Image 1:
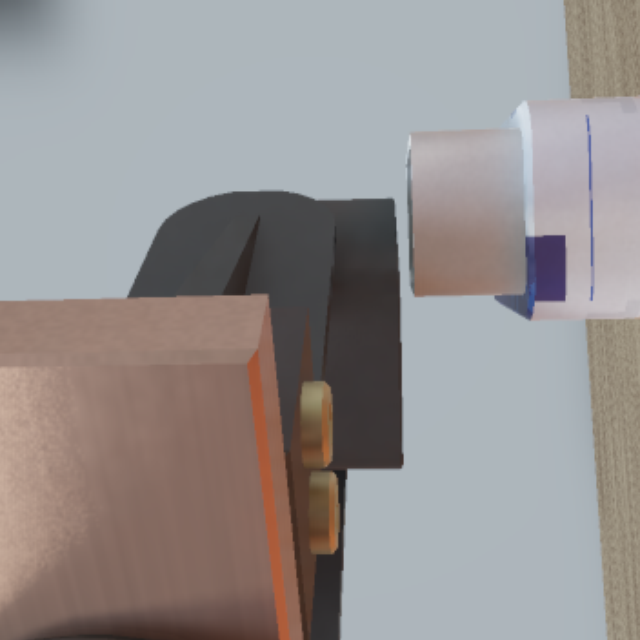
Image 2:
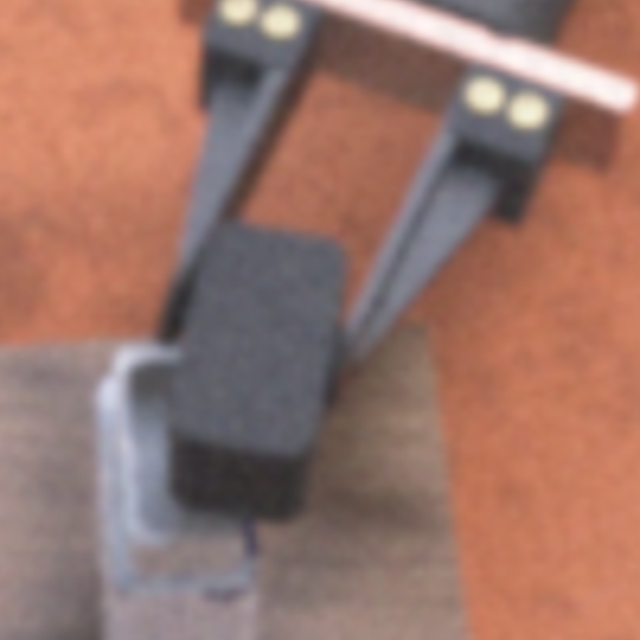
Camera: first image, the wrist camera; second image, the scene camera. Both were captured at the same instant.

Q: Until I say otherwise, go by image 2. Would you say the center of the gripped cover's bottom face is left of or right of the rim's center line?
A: right
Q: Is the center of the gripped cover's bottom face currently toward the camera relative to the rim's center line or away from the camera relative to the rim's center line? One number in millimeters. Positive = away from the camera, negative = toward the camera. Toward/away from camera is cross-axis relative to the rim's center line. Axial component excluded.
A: +6.5
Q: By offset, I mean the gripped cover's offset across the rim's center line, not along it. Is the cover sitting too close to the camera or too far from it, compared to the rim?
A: Too far
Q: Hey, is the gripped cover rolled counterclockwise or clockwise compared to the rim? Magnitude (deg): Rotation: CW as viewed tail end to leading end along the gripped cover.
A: clockwise, 16 degrees
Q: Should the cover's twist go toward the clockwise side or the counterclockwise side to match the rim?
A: counterclockwise
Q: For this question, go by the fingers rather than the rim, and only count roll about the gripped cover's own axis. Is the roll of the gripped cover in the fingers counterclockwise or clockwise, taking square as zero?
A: counterclockwise
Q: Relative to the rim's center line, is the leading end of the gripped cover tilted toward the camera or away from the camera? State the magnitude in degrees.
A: 0 degrees
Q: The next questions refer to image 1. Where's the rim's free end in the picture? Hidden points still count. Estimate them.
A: (409, 218)
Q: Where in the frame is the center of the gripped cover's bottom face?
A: (398, 318)
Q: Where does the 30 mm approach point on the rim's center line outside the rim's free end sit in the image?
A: (198, 224)
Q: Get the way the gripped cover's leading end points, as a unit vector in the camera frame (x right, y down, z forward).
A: [1.00, -0.02, -0.08]
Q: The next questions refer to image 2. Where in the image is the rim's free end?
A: (179, 442)
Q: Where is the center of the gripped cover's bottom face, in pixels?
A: (254, 410)
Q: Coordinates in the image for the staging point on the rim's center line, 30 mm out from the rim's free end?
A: (183, 356)
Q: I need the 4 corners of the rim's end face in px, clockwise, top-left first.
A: (114, 350), (226, 343), (246, 537), (131, 544)
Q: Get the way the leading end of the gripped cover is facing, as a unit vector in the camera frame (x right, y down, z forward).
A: [0.01, 0.51, 0.86]
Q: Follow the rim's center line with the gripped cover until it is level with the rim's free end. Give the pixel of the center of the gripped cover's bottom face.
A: (253, 415)
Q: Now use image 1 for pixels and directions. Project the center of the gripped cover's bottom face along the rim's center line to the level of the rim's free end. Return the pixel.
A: (413, 318)
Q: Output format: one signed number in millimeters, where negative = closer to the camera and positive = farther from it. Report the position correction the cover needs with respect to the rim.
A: 4.2
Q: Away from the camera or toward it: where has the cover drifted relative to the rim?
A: Toward it
